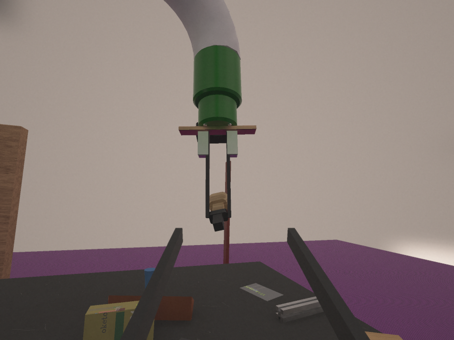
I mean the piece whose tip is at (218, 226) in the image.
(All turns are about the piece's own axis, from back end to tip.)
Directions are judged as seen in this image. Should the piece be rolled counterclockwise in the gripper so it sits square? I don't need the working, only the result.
No
